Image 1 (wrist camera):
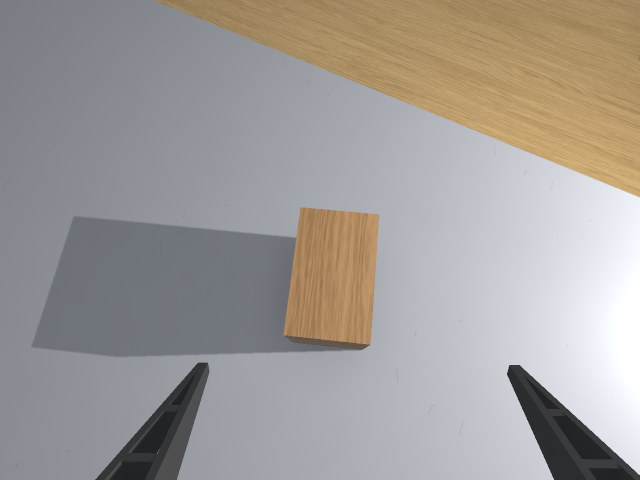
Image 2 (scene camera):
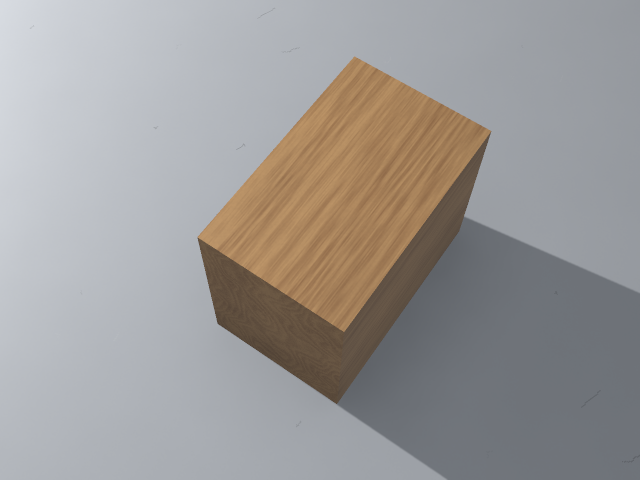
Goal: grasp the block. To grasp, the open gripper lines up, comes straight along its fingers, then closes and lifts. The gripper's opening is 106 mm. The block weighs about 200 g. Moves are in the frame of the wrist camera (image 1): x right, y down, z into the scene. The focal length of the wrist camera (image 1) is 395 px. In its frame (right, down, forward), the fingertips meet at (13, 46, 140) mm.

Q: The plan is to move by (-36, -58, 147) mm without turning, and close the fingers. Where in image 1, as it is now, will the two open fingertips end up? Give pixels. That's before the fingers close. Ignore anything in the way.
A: (216, 222) and (362, 222)

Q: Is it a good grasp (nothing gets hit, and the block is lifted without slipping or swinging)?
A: No
